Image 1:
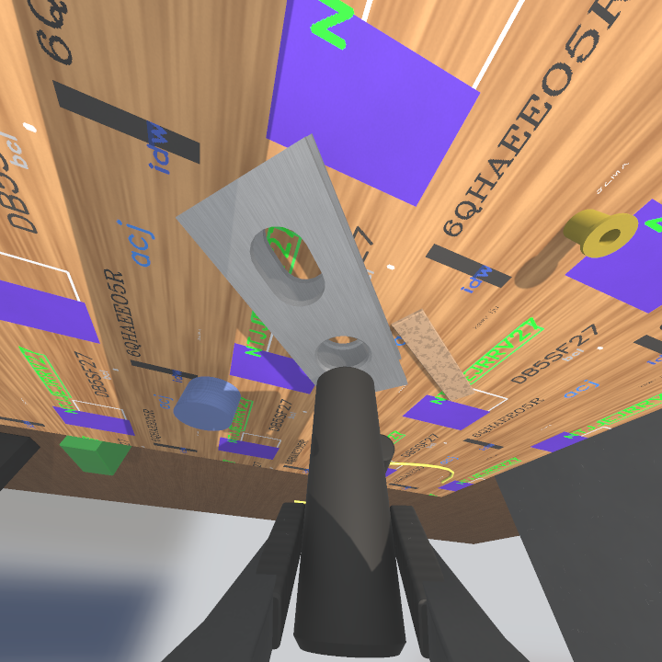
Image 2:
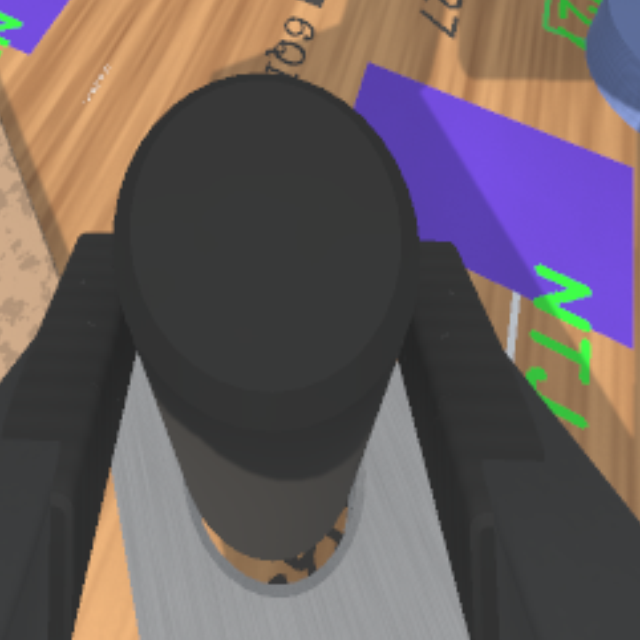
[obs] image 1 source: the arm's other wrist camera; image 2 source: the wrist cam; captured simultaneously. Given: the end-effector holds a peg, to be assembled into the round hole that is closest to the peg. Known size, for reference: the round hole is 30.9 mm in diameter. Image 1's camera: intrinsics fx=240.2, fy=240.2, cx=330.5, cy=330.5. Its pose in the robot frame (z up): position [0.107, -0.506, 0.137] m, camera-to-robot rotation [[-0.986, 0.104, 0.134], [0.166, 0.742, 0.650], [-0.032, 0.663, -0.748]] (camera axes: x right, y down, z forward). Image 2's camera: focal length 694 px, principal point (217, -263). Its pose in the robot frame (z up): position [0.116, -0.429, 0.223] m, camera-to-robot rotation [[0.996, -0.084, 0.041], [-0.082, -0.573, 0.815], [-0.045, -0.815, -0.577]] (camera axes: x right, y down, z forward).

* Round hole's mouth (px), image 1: (343, 356)
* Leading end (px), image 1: (345, 382)
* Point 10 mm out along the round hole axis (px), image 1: (343, 370)
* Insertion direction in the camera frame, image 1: [0.03, -0.66, 0.75]
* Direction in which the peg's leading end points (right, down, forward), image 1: [0.03, -0.66, 0.75]
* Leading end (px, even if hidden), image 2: (267, 424)
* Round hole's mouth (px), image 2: (272, 452)
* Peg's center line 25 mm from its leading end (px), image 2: (266, 384)
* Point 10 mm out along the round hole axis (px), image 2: (272, 440)
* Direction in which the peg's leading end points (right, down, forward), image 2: [0.04, 0.82, 0.58]
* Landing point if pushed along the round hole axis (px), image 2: (267, 448)
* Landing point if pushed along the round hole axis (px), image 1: (344, 357)
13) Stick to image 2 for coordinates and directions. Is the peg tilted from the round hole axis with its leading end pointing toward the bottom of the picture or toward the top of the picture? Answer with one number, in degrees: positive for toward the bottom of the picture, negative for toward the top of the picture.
0.0
